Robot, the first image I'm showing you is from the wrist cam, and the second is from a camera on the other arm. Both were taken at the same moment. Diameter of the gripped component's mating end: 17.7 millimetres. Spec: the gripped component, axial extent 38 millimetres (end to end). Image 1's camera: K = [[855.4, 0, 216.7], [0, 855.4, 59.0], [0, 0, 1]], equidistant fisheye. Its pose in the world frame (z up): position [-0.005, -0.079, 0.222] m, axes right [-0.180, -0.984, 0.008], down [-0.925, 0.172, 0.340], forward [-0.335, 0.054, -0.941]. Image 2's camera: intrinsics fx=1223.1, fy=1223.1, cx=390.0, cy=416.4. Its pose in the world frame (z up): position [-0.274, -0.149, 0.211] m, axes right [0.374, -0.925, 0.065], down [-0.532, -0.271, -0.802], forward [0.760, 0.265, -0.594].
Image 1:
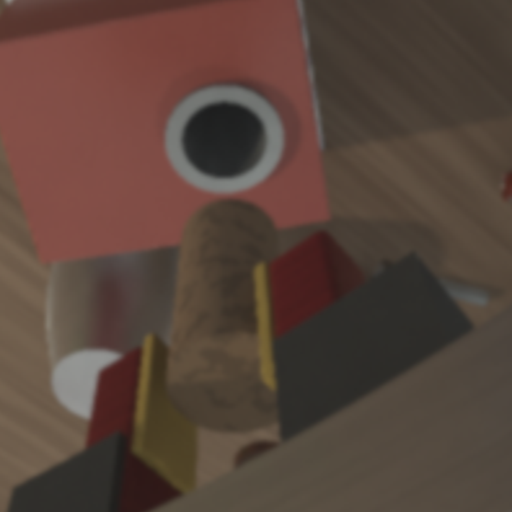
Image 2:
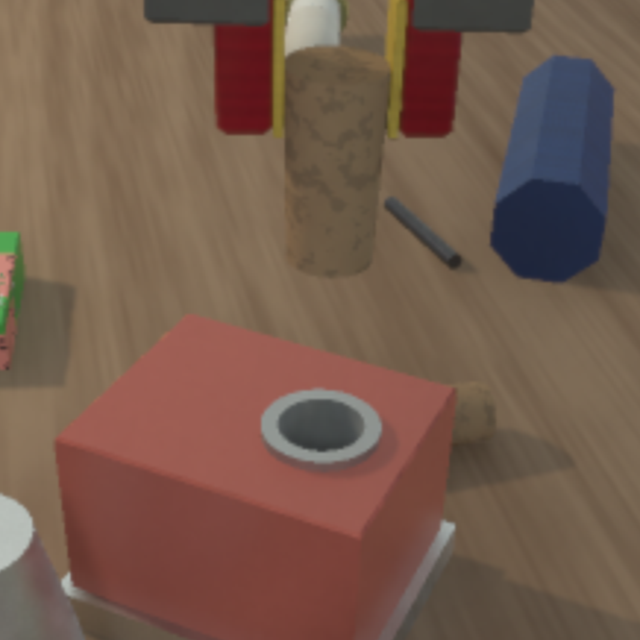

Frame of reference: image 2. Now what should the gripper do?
It's lined up and straight, so guide it straight in.
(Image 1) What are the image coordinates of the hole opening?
[224, 140]
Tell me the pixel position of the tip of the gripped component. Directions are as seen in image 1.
[229, 240]
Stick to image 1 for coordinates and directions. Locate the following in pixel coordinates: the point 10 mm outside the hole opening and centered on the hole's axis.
[225, 161]
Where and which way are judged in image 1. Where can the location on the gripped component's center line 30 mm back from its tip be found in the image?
[234, 349]
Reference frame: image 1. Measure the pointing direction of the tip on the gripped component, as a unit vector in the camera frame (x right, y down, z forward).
[-0.01, -0.34, 0.94]
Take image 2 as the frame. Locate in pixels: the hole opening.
[321, 424]
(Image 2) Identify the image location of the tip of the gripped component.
[329, 256]
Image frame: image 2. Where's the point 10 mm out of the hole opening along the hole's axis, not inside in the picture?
[322, 385]
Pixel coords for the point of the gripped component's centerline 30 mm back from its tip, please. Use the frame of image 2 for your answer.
[335, 107]
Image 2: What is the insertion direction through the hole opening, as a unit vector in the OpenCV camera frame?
[-0.06, 0.80, 0.59]
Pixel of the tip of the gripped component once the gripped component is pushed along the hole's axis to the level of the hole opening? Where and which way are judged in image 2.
[322, 424]
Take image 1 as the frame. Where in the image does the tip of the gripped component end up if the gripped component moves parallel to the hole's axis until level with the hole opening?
[225, 140]
